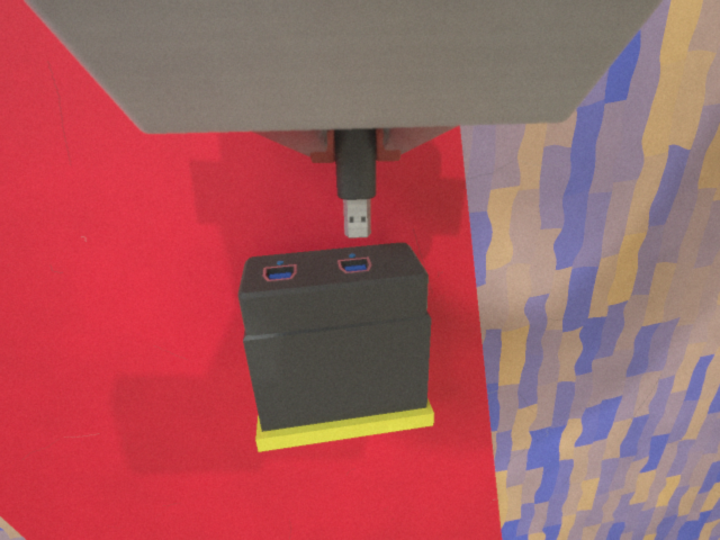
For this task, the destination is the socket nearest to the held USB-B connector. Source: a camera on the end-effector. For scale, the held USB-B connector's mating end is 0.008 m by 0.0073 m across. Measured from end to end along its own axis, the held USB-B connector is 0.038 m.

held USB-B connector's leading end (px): (357, 233)
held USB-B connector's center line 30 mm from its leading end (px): (354, 130)
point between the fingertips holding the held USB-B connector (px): (355, 149)
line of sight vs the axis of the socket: 63 deg
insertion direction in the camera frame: [0.04, 0.89, 0.46]
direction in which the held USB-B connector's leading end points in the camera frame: [0.02, 0.91, 0.41]
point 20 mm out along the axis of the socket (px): (352, 203)
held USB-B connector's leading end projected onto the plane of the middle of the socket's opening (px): (359, 261)
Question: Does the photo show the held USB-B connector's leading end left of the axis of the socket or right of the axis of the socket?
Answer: right
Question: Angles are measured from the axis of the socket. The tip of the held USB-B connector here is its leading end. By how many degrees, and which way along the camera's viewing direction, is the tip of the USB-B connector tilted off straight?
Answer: 3° toward the camera
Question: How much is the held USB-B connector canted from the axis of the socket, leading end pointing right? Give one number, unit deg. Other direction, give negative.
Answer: -1
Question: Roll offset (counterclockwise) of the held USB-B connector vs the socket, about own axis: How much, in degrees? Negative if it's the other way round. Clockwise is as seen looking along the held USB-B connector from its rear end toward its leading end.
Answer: -8
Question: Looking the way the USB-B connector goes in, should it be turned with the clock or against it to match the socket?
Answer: Against it
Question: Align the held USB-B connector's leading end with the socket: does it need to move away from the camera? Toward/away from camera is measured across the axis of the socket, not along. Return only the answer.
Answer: no
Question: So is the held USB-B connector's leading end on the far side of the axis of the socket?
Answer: yes
